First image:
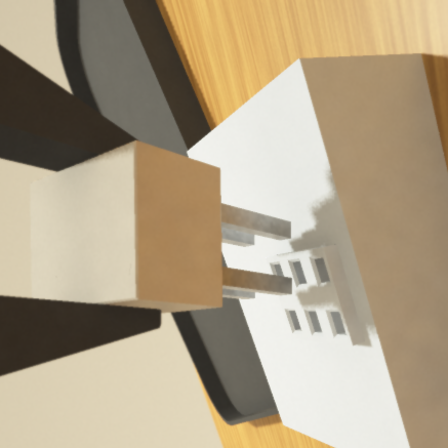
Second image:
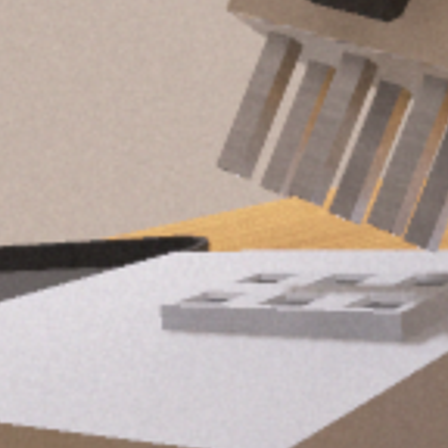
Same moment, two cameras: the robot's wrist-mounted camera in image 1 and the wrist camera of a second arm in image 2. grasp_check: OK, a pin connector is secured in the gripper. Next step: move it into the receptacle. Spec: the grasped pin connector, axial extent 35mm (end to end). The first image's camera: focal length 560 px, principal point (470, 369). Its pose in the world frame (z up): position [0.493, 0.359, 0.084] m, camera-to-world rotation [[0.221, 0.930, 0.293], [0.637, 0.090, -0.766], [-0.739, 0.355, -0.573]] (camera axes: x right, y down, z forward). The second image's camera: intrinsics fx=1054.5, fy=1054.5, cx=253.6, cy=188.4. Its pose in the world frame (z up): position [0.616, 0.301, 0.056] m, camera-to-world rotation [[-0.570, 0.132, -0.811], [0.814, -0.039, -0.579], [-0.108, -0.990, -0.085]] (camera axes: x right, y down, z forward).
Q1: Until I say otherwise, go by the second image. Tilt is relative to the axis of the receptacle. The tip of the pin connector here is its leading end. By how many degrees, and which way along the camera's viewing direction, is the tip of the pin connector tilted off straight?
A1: 8° toward the camera
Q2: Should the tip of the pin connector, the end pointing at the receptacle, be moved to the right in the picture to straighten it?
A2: Yes
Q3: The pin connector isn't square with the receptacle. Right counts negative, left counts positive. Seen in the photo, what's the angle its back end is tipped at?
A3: -28°
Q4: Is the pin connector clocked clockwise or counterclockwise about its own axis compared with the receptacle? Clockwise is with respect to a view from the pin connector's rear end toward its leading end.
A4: counterclockwise
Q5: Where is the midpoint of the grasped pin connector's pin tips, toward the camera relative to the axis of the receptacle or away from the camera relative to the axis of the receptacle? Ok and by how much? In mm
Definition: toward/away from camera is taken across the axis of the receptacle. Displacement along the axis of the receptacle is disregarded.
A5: away, 11.2 mm
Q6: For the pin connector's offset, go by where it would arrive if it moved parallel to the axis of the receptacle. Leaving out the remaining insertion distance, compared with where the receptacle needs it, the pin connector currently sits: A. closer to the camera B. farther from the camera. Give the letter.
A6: B
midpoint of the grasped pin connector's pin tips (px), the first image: (249, 264)
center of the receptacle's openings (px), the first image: (305, 298)
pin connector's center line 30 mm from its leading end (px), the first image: (108, 240)
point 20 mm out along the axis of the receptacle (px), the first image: (221, 324)
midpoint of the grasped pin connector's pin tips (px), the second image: (325, 209)
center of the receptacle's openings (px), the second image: (318, 289)
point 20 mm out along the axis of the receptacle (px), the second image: (302, 128)
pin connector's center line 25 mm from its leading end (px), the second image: (394, 37)
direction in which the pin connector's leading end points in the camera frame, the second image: [-0.37, 0.93, -0.02]
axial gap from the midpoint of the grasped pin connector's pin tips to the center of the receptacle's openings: 8.5 mm
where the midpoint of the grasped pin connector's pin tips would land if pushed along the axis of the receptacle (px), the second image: (331, 272)
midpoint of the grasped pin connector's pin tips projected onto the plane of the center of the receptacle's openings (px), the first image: (284, 255)
